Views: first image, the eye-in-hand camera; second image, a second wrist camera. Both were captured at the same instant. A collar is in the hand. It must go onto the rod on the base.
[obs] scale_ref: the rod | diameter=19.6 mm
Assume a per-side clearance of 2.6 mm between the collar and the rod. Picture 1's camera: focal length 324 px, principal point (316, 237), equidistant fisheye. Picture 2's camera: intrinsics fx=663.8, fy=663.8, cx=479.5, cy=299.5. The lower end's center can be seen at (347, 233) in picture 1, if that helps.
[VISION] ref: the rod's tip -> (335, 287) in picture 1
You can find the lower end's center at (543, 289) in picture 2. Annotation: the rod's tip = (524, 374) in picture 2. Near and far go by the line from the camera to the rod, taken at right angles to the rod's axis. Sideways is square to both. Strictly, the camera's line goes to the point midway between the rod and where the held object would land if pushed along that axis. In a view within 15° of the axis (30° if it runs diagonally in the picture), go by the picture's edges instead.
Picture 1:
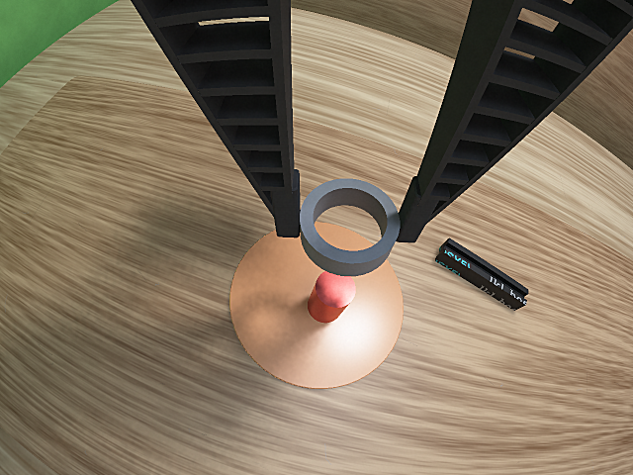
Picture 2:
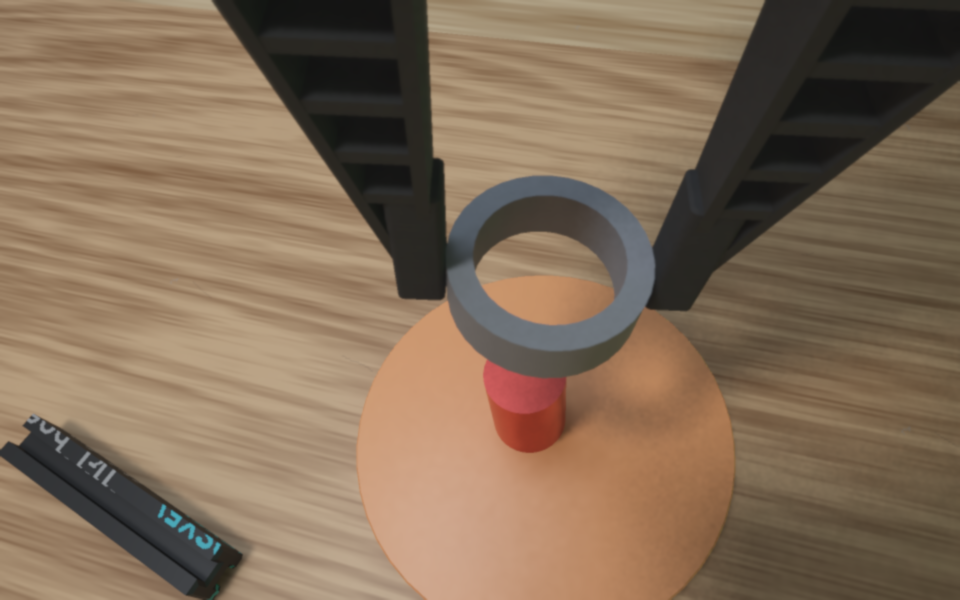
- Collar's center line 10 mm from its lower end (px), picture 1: (350, 218)
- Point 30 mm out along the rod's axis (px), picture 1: (351, 261)
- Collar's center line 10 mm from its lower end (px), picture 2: (549, 258)
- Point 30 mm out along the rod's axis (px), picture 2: (517, 312)
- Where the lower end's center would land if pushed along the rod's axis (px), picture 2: (547, 388)
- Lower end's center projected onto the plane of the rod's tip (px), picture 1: (325, 279)

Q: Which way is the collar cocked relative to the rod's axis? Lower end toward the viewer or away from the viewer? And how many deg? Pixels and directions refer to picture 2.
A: 0.8 deg away

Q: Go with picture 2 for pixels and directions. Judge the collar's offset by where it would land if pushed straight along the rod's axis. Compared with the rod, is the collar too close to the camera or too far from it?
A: Too close

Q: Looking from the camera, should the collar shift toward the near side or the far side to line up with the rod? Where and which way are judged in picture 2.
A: Far side

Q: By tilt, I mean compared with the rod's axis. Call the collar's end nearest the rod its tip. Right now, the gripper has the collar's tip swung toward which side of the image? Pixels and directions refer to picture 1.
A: Right

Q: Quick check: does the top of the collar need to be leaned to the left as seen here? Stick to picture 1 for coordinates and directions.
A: No.
